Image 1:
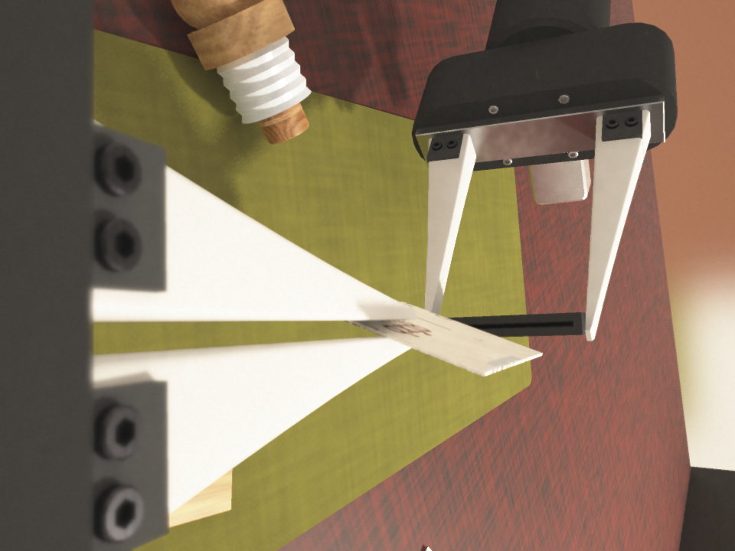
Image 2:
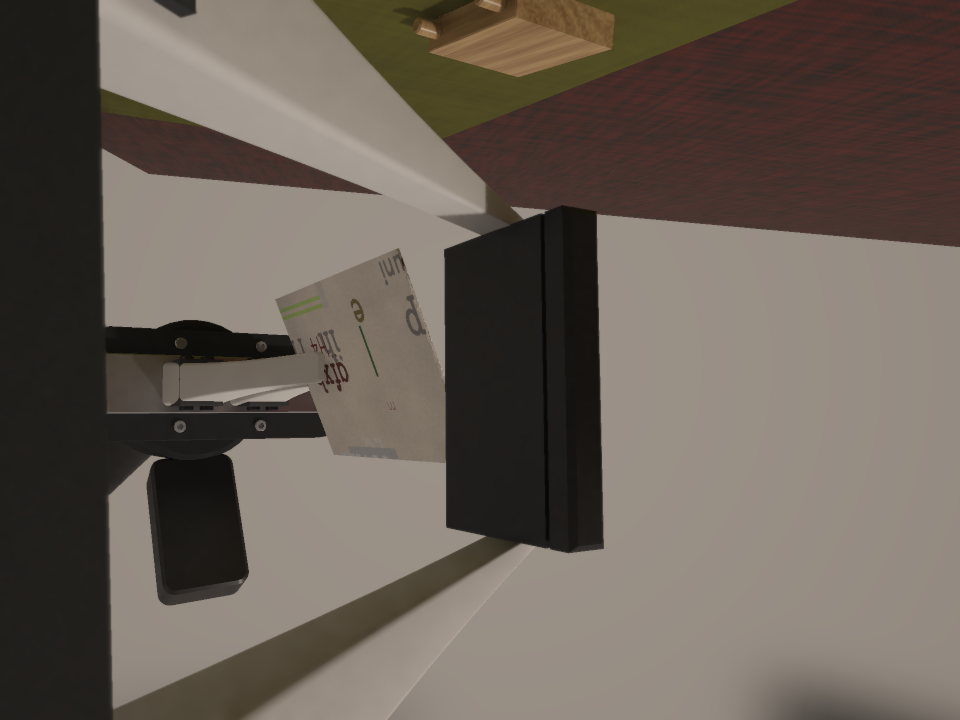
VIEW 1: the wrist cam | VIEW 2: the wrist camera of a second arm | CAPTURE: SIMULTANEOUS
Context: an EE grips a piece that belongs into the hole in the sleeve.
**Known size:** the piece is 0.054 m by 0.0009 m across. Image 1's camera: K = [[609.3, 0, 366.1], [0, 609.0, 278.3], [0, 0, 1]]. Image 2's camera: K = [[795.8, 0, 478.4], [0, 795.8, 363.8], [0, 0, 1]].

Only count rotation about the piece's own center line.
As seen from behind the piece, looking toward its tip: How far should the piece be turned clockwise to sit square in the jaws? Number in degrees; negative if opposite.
-22

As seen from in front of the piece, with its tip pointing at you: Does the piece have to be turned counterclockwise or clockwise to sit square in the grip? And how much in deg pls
Clockwise, 22°

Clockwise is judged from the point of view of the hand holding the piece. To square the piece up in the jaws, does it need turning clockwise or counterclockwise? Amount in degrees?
Counterclockwise, 22°
